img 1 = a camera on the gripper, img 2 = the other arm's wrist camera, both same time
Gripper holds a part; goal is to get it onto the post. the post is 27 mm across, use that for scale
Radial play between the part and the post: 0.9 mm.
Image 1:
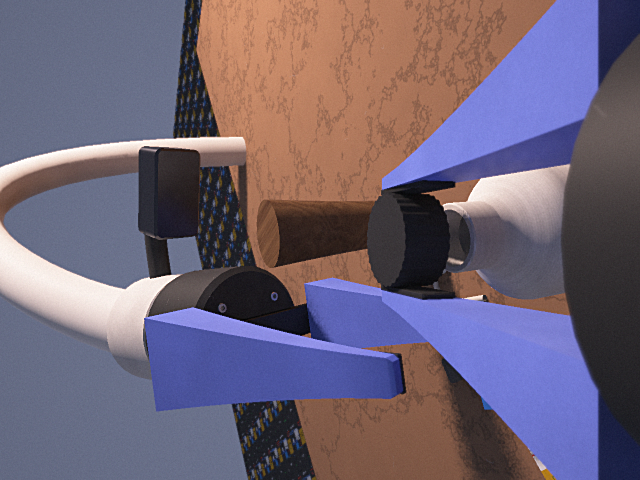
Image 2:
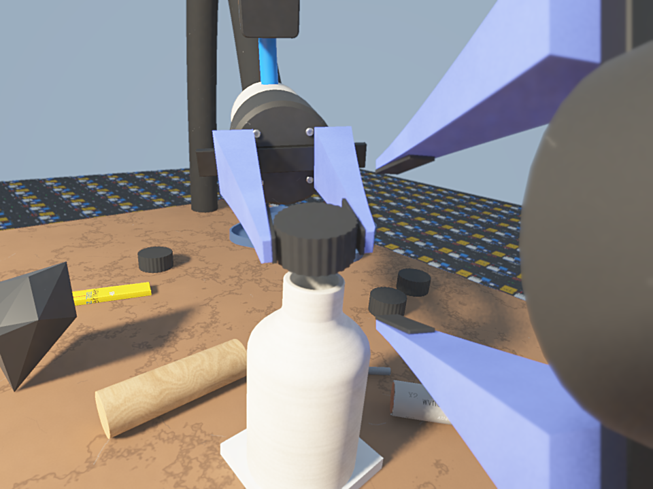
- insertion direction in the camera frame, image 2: [-0.08, 0.93, 0.35]
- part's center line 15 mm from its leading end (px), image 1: [388, 239]
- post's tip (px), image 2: [314, 278]
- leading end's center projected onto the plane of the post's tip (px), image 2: [313, 278]
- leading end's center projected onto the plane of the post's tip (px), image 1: [450, 237]
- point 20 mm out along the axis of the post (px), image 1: [407, 243]
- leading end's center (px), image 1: [425, 239]
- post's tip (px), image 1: [450, 238]
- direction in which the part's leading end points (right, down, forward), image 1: [0.96, 0.00, 0.28]
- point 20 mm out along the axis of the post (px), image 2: [317, 235]

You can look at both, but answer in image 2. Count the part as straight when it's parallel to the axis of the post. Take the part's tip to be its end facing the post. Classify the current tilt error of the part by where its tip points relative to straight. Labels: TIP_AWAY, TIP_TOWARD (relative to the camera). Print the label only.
TIP_AWAY
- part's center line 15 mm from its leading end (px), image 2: [315, 222]
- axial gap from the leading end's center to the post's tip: 1.2 cm
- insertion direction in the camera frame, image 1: [0.90, -0.09, 0.42]
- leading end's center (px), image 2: [315, 254]

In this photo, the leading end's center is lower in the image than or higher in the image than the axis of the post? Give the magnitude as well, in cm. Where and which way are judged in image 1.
0.0 cm
